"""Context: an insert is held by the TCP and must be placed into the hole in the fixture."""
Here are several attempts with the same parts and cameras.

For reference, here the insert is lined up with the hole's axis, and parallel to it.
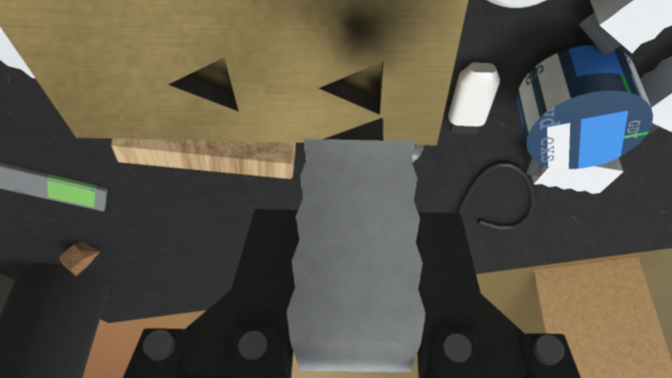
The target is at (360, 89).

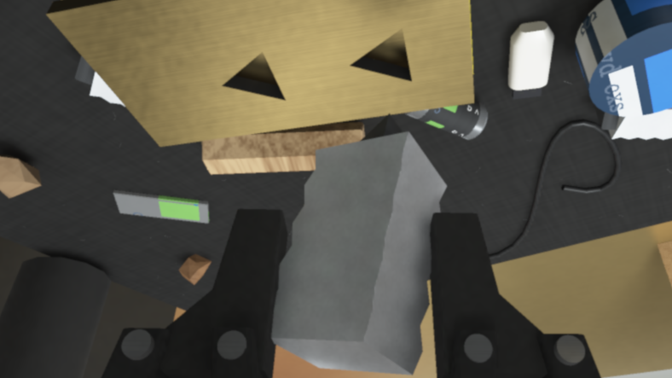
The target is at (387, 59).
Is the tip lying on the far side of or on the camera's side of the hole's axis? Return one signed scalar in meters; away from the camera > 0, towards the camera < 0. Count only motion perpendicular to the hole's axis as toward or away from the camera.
-0.0029
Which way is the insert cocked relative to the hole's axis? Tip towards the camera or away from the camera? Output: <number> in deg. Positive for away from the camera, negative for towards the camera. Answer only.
-2
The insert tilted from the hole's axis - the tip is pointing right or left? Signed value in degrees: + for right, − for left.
11
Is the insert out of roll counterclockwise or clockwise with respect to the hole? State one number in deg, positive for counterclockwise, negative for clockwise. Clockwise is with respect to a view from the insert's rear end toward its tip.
18
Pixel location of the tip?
(388, 140)
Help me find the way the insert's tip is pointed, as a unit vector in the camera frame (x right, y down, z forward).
[0.20, -0.84, 0.50]

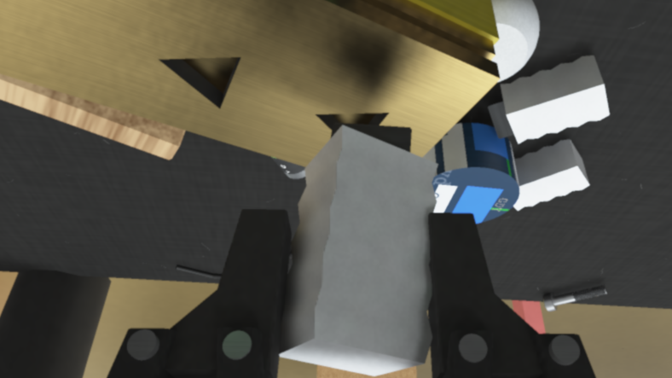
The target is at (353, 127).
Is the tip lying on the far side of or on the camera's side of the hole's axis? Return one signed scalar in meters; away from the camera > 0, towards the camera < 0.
-0.0091
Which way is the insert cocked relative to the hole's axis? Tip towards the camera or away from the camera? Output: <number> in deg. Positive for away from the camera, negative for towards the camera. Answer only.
-4
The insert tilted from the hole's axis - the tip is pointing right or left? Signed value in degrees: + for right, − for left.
5
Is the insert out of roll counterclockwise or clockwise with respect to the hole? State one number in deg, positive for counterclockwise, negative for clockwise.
-1
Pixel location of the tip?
(372, 137)
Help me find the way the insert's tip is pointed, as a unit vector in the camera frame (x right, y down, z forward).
[0.09, -0.87, 0.49]

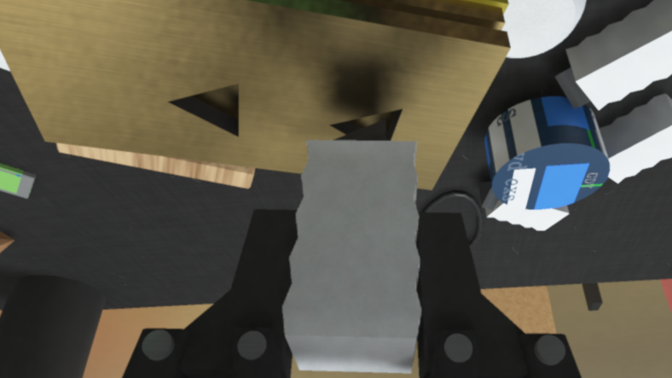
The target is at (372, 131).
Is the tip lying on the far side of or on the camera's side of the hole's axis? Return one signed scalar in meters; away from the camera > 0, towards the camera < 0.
-0.0027
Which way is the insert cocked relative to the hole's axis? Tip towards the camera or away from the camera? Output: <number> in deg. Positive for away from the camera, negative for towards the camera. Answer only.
2
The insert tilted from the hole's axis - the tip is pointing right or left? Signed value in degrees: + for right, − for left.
2
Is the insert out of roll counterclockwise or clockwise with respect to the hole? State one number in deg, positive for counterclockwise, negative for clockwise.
13
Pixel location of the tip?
(364, 144)
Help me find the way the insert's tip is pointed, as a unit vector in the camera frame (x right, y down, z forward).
[0.03, -0.81, 0.59]

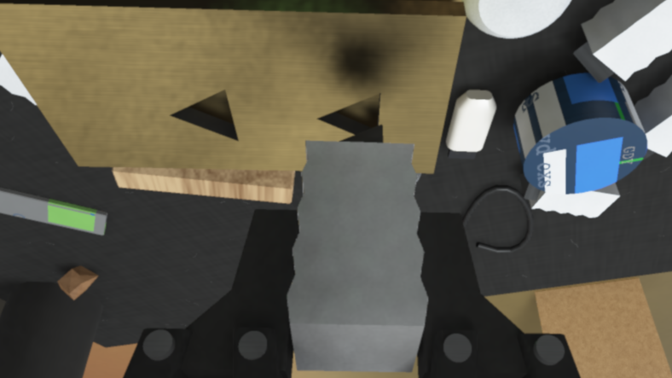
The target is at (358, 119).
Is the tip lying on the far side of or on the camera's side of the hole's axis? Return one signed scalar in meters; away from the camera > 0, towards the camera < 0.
-0.0026
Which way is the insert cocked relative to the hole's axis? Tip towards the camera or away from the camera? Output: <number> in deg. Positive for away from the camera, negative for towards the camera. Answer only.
5
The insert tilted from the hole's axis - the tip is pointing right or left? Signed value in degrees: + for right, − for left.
0
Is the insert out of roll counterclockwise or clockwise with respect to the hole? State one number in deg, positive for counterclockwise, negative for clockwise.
-1
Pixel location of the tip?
(359, 150)
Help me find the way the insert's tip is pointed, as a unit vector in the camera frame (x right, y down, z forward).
[0.00, -0.75, 0.66]

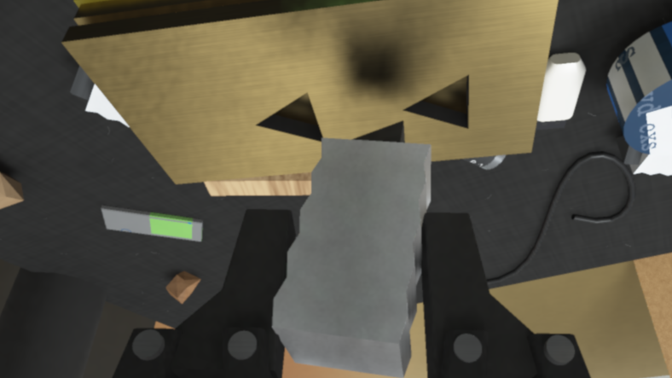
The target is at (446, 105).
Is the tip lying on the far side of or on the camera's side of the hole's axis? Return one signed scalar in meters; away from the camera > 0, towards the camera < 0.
0.0004
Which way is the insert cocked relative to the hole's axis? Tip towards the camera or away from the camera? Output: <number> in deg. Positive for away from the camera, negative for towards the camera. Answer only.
2
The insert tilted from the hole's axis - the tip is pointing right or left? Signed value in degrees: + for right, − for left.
9
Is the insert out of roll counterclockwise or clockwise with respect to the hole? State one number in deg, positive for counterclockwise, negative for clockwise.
-3
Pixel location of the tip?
(384, 144)
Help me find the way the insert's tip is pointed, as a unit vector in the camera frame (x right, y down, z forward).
[0.17, -0.81, 0.57]

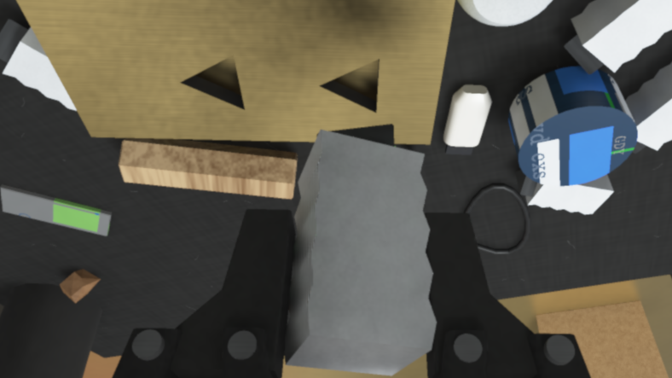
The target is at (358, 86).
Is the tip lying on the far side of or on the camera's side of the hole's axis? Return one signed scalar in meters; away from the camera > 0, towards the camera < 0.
-0.0046
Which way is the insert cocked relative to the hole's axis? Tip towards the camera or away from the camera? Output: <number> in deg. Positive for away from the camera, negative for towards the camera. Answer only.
-5
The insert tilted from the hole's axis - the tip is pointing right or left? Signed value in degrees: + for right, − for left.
0
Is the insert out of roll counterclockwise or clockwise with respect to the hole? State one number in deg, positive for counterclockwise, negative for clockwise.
-18
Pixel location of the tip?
(359, 141)
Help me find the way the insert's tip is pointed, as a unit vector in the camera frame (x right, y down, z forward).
[0.00, -0.83, 0.55]

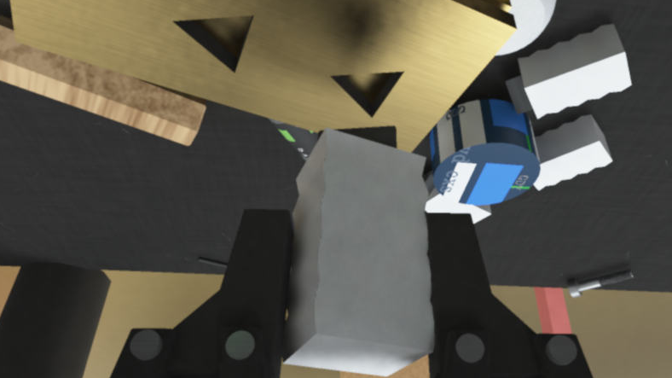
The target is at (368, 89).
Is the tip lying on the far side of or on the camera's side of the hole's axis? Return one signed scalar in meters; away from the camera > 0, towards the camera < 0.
-0.0012
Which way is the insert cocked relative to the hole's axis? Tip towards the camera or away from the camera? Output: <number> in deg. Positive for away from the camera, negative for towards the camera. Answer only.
0
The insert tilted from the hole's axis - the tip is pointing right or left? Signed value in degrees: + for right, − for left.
0
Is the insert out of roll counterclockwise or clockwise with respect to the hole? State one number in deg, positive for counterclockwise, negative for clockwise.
1
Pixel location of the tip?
(359, 141)
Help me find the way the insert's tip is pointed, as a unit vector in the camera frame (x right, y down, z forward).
[0.00, -0.83, 0.55]
